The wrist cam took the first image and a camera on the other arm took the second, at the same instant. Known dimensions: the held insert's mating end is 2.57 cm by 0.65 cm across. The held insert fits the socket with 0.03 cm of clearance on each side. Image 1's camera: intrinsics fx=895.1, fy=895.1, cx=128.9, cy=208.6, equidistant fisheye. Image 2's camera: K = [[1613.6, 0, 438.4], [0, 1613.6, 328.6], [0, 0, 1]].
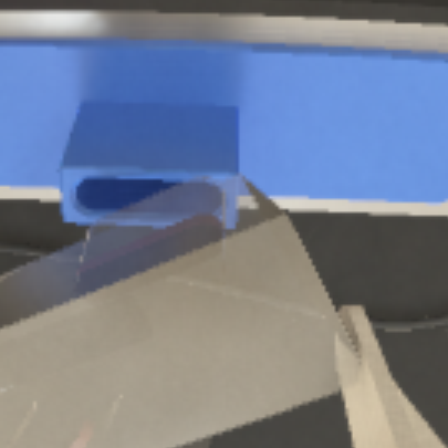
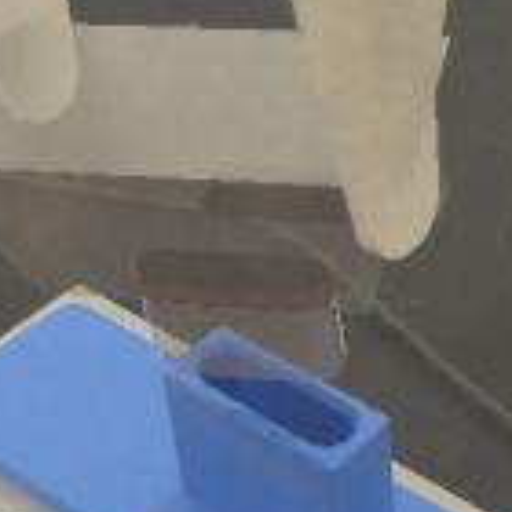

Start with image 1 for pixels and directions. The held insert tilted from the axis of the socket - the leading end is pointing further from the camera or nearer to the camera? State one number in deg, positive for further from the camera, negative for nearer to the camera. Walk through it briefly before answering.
If it were straight, the held insert would be seen about 35° from end-on
It's seen about 30° from end-on
Its tail end leans 35 - 30 = 5° nearer to the camera, so its leading end points further from the camera
Answer: 5

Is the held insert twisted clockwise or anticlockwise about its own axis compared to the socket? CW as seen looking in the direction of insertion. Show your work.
Across its leading end, its midline runs from (94, 238) to (218, 185)
Matched to the socket, that would run from (85, 209) to (226, 214)
So it's rolled about 28° anticlockwise
Answer: anticlockwise

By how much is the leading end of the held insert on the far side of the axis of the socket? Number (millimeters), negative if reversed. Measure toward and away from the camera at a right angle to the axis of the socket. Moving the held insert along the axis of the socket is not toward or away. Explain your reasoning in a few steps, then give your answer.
Image 1: leading end at (155, 212), socket at (148, 199)
Image 2: leading end at (252, 361), socket at (273, 393)
Let g be the gap along the axis, d the offset away from image 1's camera, and s the offset to the right in image 1
s ≈ 1.5 mm
In image 1 it looks 2.0 mm out along the axis: 0.57 g + 0.82 d - 0.01 s = 2.0
In image 2 it looks -2.1 mm across the axis (right is positive): 0.82 d - 0.58 s = -2.1
Solving: g = 5.7 mm, d = -1.5 mm
Answer: -1.5

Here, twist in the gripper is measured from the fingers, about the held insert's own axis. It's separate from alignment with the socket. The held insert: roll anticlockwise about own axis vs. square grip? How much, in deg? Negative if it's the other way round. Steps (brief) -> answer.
Across its leading end, its midline runs from (94, 238) to (218, 185)
Square in the fingers, that would run from (85, 210) to (226, 214)
So it's rolled about 28° anticlockwise
Answer: 28

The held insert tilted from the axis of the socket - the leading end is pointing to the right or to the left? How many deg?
0 degrees
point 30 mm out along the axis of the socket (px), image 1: (130, 311)
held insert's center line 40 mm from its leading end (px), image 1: (134, 361)
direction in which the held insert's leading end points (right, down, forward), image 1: [0.09, -0.49, 0.86]
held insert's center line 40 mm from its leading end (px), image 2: (195, 120)
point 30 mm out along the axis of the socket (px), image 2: (251, 215)
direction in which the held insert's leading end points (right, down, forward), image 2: [0.08, 0.71, 0.70]
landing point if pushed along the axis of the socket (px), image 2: (257, 393)
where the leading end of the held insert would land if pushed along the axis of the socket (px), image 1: (158, 193)

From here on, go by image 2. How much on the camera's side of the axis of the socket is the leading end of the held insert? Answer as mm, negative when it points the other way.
-0.4
